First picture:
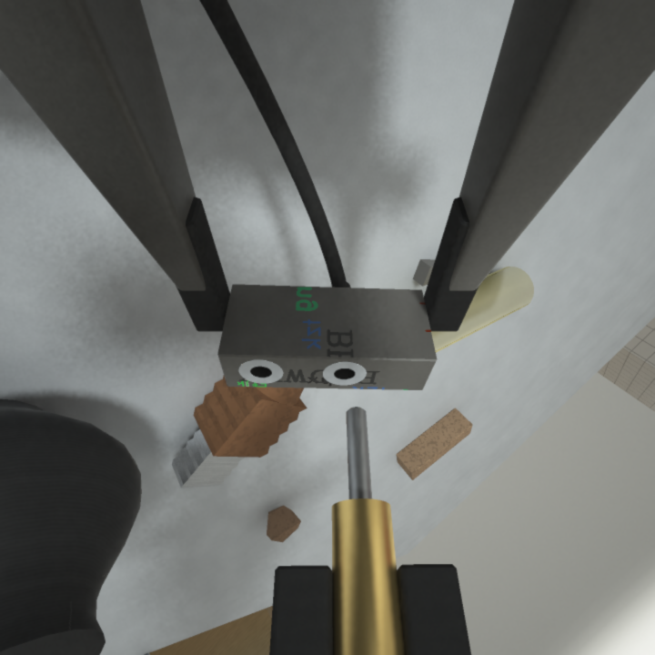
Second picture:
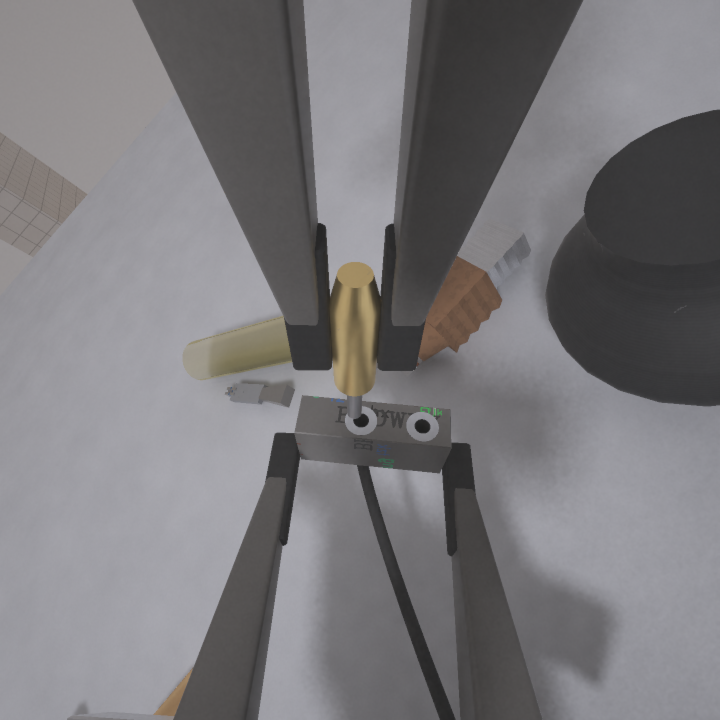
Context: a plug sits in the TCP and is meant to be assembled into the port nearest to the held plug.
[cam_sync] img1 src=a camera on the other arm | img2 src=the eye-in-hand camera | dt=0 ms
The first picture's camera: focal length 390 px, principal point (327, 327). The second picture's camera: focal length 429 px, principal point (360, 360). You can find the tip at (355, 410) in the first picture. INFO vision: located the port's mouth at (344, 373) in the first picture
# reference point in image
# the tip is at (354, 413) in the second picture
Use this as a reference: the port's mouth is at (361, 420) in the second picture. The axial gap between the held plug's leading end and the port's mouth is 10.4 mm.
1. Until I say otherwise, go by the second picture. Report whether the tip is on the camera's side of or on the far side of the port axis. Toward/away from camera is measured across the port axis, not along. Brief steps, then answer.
The second picture: tip at (354, 413), port at (361, 420)
The first picture: tip at (355, 410), port at (344, 373)
Let g be the gap along the axis, d the offset away from the second picture's camera, and s the offset to the right in the second picture
s ≈ -2.0 mm
In the second picture it looks 1.9 mm out along the axis: 0.45 g + 0.89 d + 0.02 s = 1.9
In the first picture it looks 7.2 mm out along the axis: 0.85 g + 0.53 d - 0.01 s = 7.2
Solving: g = 10.4 mm, d = -3.1 mm
So: camera's side

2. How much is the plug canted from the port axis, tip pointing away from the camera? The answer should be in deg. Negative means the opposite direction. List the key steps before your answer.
Tip at (354, 413)
50 mm back along its center line: (355, 283)
If it were straight, that would be at (355, 283)
The difference has a component of 0.0 px towards the camera
At about 4.01 px/mm, that's 0.0 / 4.01 = 0.0 mm
Its tail end leans asin(0.0 / 50) = 0° that way
So: 0
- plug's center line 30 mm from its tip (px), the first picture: (365, 592)
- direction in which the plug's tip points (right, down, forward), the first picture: [0.00, -0.78, 0.63]
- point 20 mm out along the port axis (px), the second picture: (362, 385)
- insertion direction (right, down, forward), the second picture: [-0.01, 0.57, 0.82]
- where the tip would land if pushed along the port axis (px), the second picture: (354, 429)
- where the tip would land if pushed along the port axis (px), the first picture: (353, 366)

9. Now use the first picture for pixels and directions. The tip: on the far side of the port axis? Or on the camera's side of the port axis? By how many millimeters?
camera's side, 3.0 mm

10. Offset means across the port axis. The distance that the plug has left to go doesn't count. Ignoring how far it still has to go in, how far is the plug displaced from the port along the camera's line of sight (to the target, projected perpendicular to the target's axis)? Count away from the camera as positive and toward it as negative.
-3.0 mm

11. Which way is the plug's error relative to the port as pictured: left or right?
Right

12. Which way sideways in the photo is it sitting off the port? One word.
right
